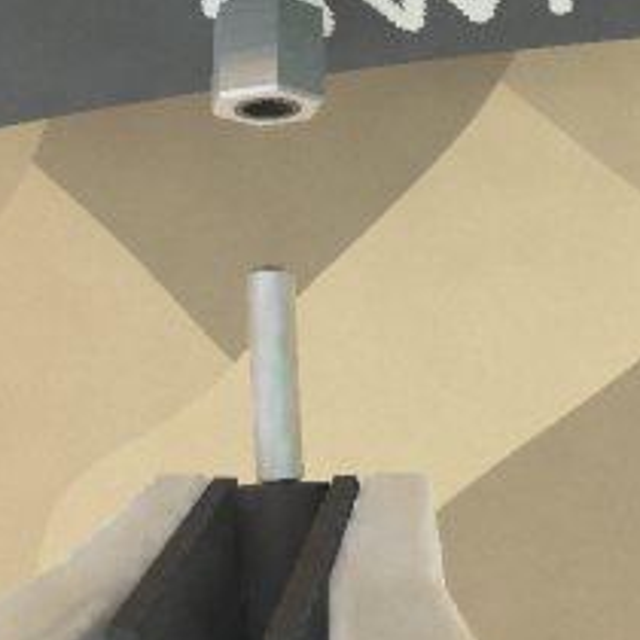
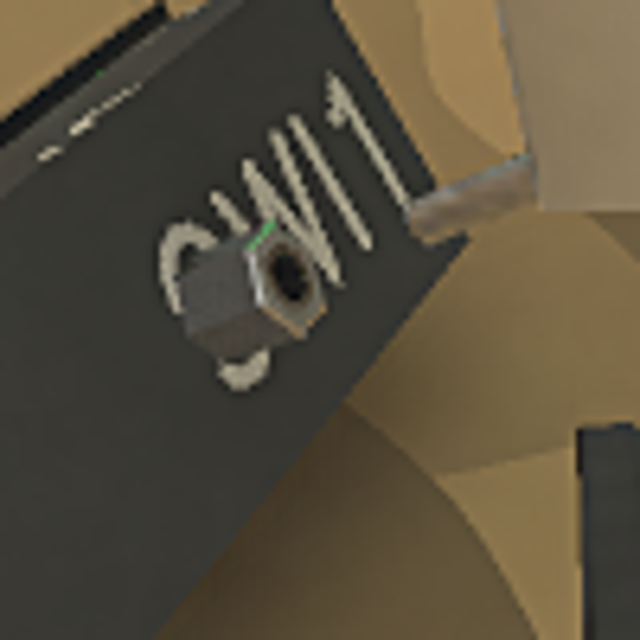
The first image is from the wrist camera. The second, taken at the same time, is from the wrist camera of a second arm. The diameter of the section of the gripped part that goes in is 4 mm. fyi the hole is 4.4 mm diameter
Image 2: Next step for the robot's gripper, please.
It's lined up and straight, so guide it straight in.
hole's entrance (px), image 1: (267, 108)
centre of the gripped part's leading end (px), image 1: (270, 267)
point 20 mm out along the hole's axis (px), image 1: (272, 339)
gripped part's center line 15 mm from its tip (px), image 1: (278, 448)
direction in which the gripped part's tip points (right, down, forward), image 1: [-0.07, -0.98, 0.16]
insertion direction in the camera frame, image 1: [-0.07, -0.98, 0.16]
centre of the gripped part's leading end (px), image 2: (417, 224)
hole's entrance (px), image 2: (289, 277)
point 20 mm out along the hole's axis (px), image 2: (475, 201)
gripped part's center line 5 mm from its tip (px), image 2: (465, 204)
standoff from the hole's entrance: 14.0 mm
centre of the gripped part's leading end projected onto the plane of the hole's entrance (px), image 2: (289, 276)
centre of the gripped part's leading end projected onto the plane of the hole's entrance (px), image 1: (267, 108)
